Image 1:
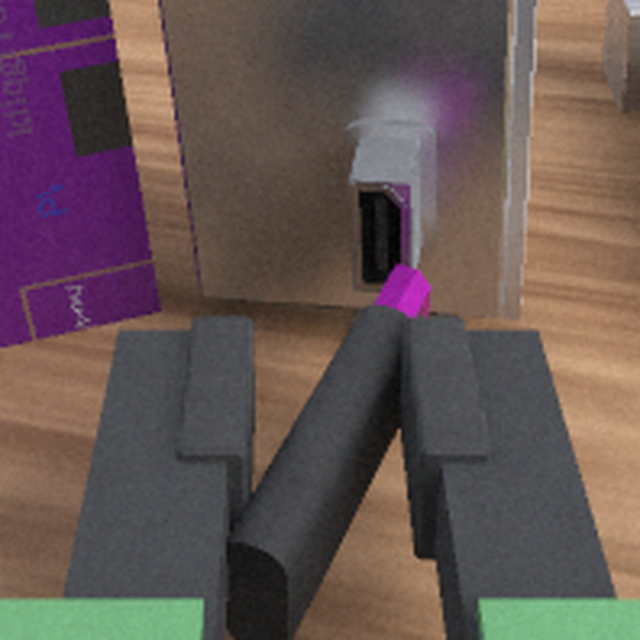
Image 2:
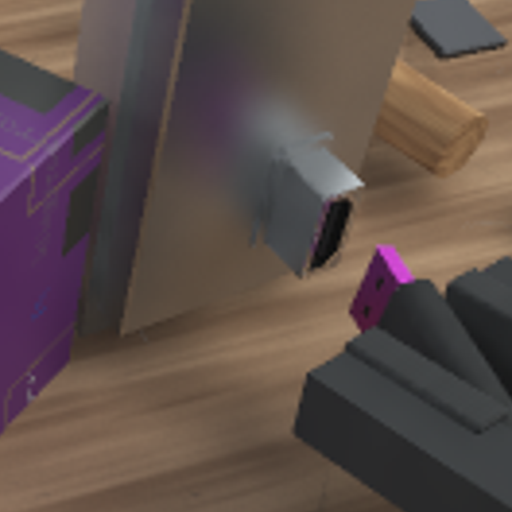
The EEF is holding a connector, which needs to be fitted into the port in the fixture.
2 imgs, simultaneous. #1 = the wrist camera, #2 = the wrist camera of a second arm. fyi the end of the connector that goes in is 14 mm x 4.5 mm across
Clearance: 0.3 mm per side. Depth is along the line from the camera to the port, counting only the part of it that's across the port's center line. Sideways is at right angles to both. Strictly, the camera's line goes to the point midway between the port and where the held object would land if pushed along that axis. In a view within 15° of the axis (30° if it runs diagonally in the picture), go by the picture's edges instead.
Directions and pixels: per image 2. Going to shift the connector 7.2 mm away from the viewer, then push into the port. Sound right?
No. That move goes the wrong way. Tilt the connector's back end 9 degrees to the right and 8 degrees away from the viewer, pivoting on its leading end. Turn it 4 degrees anticlockwise, as seen from its back end. Shift the connector 7.2 mm toward the viewer. Then push it straight in.
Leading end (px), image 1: (412, 310)
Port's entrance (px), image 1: (380, 239)
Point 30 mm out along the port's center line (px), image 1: (343, 402)
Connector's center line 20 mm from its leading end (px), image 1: (353, 418)
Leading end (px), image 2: (374, 277)
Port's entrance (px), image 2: (331, 233)
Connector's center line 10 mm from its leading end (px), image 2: (401, 320)
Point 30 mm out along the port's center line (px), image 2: (453, 356)
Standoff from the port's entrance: 7.2 mm
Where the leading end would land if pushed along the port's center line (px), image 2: (346, 249)
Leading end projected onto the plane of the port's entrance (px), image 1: (418, 275)
